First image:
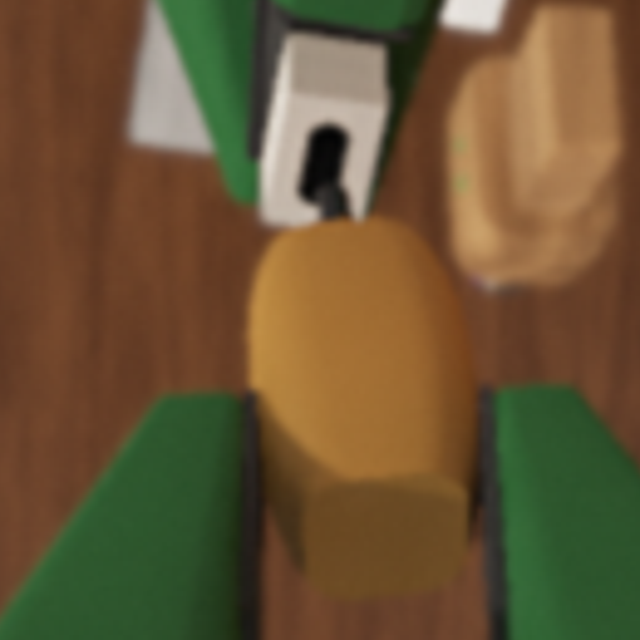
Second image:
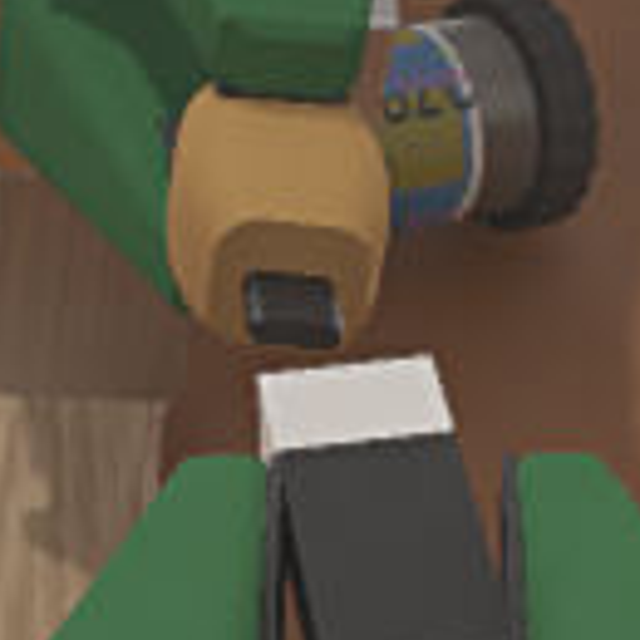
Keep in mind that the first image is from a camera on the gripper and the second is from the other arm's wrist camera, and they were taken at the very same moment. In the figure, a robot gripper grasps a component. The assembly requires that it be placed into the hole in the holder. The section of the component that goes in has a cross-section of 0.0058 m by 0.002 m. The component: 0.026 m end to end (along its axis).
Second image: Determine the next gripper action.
Tilt the component's rear end 2.7 deg left and 7.1 deg towards the camera, pivoting on its leading end. Roll it 11.4 deg clockwise, as seen from its rear end. Shift the component 1.7 mm right. Then push it straight in.
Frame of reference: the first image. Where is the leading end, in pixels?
(334, 218)
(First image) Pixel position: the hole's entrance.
(323, 165)
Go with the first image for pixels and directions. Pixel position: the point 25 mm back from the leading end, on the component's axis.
(384, 527)
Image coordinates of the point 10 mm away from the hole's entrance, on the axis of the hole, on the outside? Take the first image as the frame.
(324, 263)
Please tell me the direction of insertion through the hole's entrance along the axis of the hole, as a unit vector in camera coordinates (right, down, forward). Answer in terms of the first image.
[-0.08, -0.67, 0.74]
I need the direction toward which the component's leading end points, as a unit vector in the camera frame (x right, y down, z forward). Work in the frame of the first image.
[-0.17, -0.73, 0.66]
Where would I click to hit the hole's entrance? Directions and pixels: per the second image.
(345, 407)
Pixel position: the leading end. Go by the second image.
(296, 334)
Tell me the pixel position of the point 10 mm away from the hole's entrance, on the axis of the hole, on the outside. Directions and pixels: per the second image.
(318, 304)
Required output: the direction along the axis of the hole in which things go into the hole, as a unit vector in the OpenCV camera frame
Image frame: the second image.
[0.22, 0.66, -0.72]
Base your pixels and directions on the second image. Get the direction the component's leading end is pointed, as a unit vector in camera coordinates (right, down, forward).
[0.15, 0.57, -0.81]
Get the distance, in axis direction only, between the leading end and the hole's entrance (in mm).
7.8 mm
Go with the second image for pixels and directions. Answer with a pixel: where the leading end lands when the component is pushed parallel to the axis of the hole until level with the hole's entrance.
(316, 415)
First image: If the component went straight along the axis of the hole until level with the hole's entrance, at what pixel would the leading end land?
(333, 143)
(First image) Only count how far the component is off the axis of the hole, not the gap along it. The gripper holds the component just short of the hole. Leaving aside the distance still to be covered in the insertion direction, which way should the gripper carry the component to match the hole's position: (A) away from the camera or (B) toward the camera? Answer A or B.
A
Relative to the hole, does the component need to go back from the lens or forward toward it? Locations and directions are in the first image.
Back from the lens, 1.6 mm.
